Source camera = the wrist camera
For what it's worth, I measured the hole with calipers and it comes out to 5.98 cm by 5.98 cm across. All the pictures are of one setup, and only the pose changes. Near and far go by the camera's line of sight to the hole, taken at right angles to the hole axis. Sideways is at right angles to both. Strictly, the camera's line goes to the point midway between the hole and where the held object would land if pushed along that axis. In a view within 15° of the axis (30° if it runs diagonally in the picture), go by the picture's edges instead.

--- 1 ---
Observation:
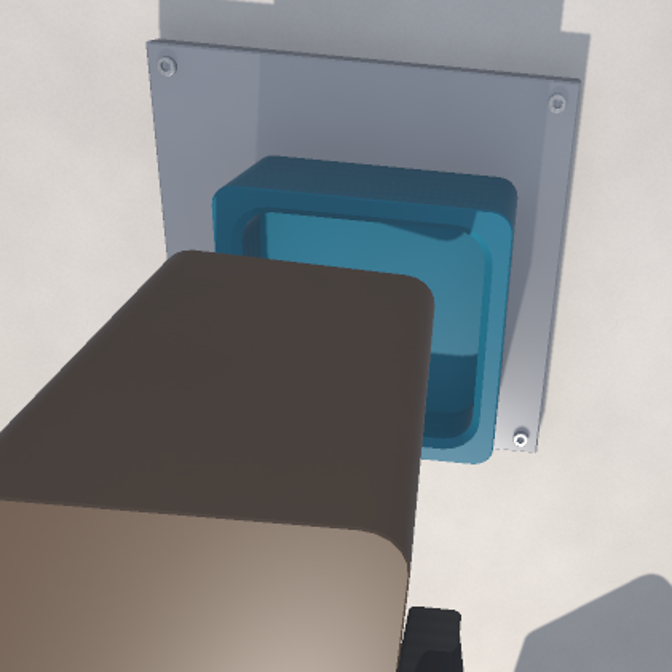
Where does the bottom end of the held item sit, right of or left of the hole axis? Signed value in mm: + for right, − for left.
-8.3
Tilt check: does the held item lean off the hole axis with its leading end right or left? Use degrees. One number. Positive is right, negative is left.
-4.7
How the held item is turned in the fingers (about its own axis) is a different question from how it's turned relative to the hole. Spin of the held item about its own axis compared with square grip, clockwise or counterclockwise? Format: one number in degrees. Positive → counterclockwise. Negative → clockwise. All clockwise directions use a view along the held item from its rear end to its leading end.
-3.5
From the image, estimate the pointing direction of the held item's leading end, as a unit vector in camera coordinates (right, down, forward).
[-0.05, -0.41, 0.91]

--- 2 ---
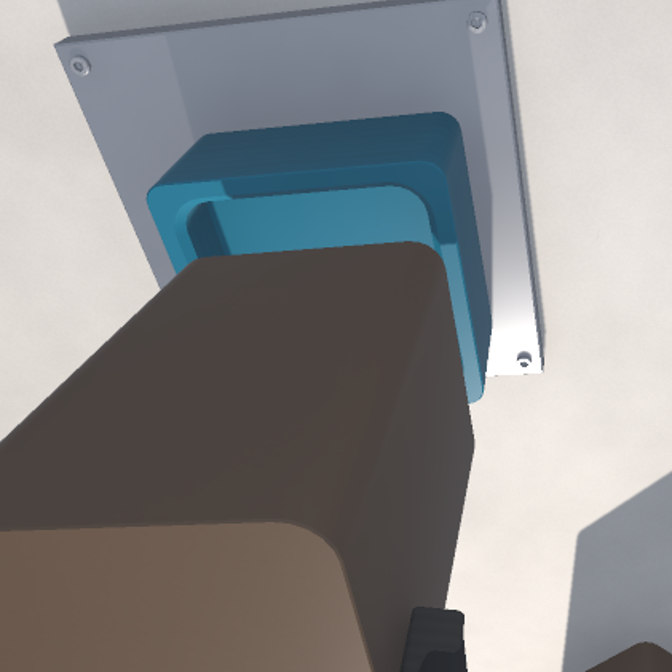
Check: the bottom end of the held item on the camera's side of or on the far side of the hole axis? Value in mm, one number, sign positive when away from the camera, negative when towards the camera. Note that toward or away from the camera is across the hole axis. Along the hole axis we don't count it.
-4.7
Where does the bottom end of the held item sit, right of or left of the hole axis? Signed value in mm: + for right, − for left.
+7.5
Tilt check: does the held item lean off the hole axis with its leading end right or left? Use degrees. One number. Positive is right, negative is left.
+3.8
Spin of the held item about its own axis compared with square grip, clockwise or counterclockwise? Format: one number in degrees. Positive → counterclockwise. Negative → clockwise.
+11.4
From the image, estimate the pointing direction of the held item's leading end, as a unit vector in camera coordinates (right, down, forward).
[0.08, -0.46, 0.89]

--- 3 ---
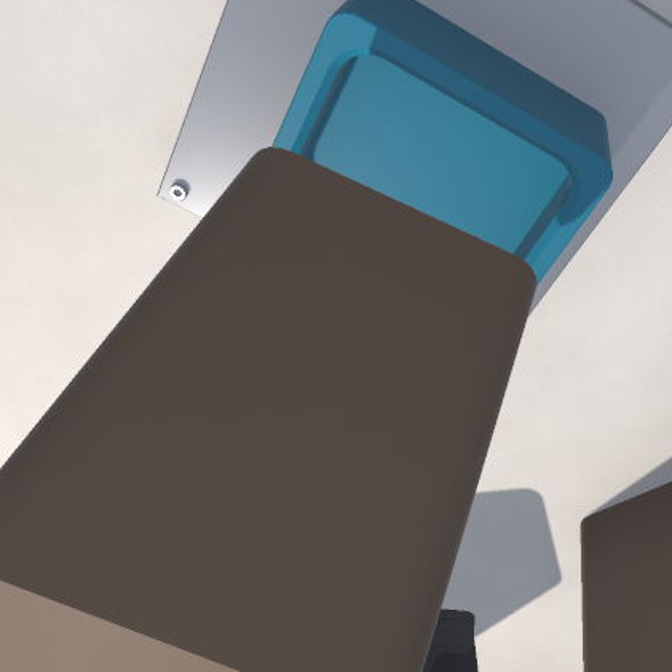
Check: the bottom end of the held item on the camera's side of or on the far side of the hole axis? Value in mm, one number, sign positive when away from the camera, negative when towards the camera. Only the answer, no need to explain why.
+2.9
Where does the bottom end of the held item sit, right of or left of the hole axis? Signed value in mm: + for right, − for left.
-3.0
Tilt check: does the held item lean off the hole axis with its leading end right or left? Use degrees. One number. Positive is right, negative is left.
+5.2
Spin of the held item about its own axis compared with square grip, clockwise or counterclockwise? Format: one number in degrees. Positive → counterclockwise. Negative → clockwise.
-18.1
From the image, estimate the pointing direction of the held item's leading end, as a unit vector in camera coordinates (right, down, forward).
[0.23, -0.69, 0.69]

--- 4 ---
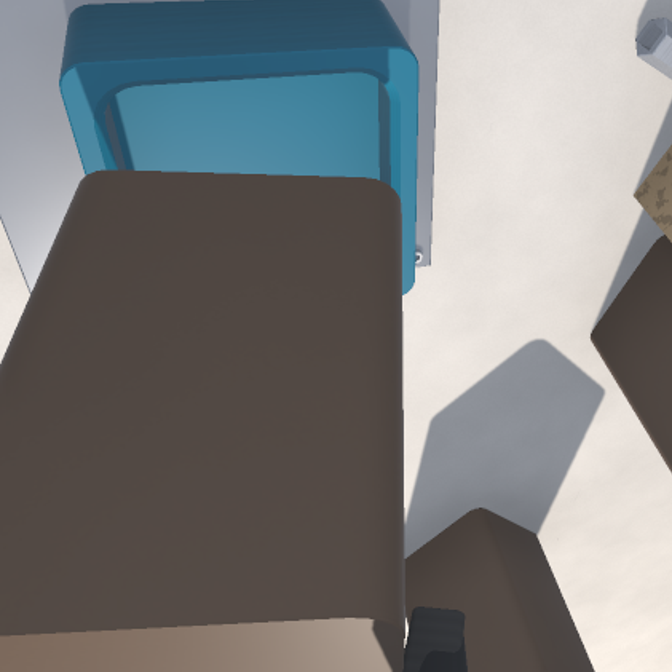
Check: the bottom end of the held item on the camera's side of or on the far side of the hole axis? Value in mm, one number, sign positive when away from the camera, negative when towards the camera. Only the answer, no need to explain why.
-0.3
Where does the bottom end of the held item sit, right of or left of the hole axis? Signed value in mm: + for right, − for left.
-5.3
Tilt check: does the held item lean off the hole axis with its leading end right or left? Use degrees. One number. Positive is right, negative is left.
+13.7
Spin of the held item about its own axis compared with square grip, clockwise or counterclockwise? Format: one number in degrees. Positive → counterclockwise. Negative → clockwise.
-3.0
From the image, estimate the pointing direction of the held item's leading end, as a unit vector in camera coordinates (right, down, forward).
[-0.10, -0.73, 0.68]

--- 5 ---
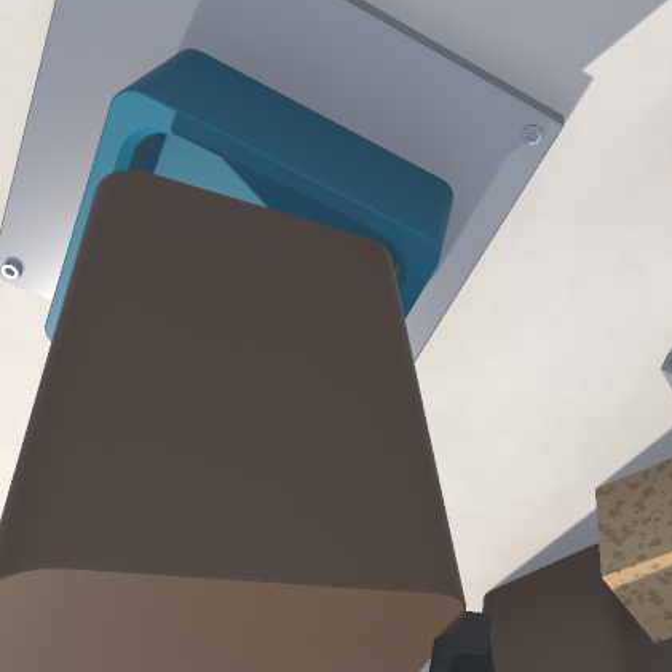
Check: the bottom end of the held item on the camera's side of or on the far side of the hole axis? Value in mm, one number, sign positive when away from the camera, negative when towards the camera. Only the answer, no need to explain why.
-3.3
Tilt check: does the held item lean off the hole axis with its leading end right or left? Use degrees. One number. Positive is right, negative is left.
-17.9
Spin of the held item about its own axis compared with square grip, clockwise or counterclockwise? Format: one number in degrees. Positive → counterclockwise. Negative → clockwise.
-25.4
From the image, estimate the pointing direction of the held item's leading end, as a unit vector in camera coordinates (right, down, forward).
[-0.24, -0.63, 0.74]

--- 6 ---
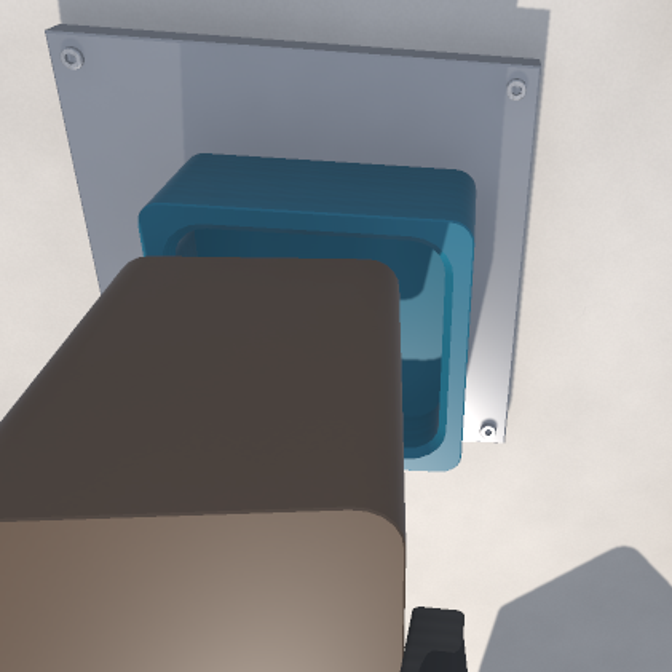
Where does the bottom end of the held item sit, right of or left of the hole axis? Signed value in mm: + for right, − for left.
-7.8
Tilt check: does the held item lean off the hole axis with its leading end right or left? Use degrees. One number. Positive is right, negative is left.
-3.8
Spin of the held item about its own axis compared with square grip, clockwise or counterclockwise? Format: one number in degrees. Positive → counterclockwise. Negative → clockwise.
+0.9
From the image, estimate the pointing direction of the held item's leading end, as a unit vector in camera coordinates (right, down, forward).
[-0.14, -0.42, 0.90]

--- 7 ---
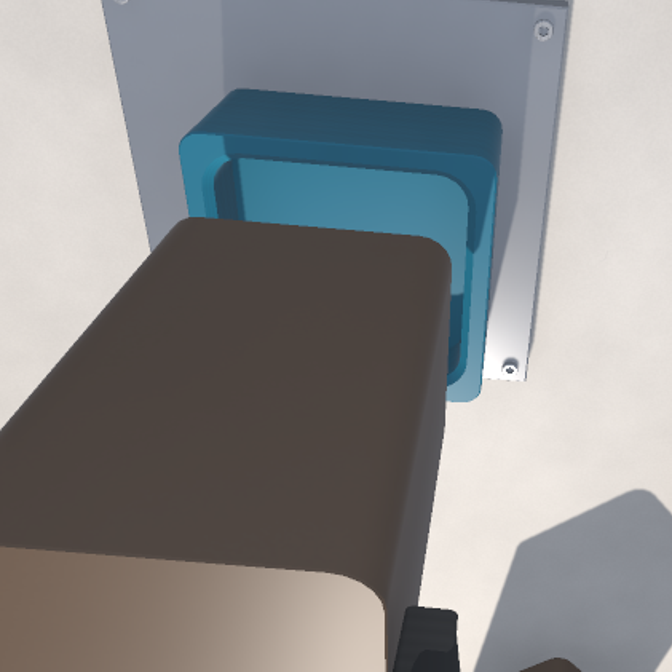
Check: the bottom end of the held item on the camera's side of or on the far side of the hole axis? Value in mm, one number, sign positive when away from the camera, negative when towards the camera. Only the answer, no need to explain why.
-0.1
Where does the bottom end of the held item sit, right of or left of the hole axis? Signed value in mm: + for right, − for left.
-0.2
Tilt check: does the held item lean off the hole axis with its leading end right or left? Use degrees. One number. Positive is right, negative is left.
0.0
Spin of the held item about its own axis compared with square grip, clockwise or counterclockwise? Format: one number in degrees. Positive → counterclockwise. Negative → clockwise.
0.0
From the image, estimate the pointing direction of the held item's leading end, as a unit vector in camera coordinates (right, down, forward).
[0.04, -0.54, 0.84]

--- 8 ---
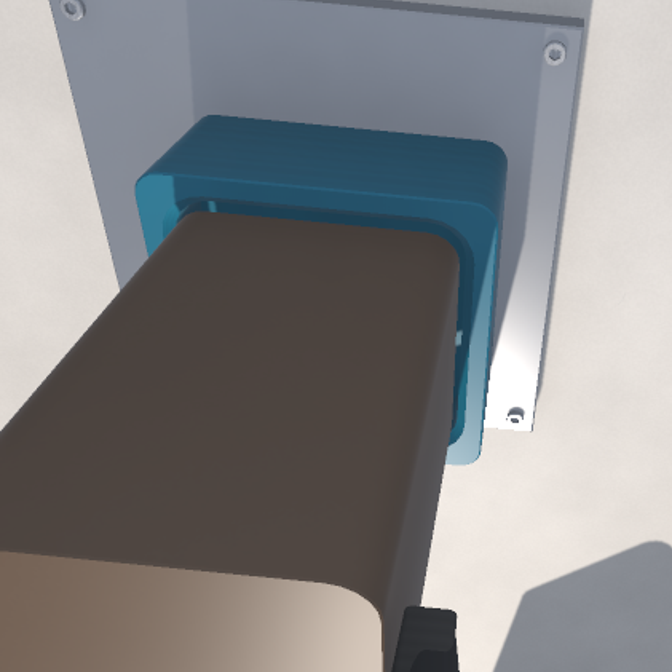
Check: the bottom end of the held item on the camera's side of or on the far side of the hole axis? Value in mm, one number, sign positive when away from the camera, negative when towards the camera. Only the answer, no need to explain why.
0.0
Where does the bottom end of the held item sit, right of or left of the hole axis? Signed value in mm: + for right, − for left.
0.0
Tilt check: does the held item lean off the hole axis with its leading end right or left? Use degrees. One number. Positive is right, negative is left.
0.0
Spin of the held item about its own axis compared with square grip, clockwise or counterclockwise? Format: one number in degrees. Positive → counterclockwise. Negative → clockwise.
0.0
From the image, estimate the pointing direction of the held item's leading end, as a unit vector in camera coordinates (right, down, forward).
[0.06, -0.56, 0.83]
